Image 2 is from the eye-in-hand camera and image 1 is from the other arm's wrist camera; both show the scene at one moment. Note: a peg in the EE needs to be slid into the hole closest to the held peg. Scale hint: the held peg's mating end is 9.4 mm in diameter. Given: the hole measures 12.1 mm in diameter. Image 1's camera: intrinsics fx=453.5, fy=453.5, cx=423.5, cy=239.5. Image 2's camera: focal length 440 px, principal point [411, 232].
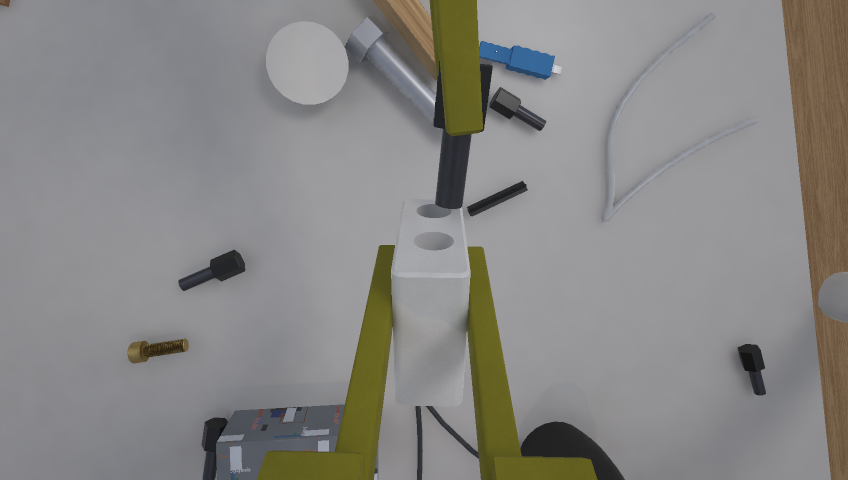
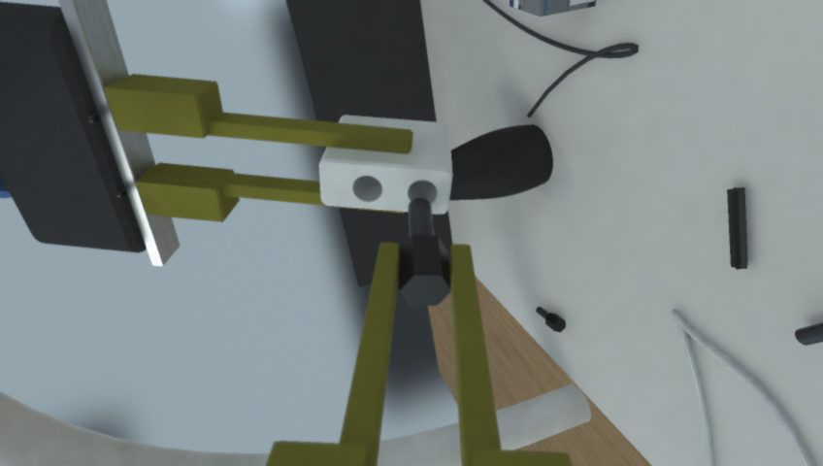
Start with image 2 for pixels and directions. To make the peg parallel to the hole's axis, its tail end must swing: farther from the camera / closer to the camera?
closer
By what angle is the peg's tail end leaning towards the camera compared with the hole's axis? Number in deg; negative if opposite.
-4.8
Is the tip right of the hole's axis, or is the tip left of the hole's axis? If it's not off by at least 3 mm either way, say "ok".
ok
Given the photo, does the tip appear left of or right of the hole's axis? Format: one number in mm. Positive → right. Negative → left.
-0.9
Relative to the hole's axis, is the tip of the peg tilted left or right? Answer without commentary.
left
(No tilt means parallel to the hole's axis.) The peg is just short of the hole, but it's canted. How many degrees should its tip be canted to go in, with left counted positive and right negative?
-4.3°
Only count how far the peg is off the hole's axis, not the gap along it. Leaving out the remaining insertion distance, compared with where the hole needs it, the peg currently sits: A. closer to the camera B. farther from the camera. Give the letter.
B
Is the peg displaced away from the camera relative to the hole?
Yes
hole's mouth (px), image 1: [433, 210]
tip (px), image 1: [448, 204]
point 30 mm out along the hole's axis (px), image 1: [435, 123]
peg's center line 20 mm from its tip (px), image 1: [455, 145]
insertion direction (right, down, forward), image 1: [-0.01, 0.89, 0.46]
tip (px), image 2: [419, 207]
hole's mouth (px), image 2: [422, 193]
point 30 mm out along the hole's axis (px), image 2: [420, 236]
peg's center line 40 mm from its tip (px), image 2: [425, 279]
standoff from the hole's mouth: 2.8 mm
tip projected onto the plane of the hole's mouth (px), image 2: [419, 203]
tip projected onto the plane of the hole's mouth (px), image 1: [448, 211]
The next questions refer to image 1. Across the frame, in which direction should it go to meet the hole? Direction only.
left
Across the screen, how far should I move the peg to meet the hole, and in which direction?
5.0 mm to the left
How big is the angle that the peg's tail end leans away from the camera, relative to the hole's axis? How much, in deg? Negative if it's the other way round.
4.6
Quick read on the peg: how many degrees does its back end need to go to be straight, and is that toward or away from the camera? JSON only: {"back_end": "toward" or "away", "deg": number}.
{"back_end": "toward", "deg": 4.6}
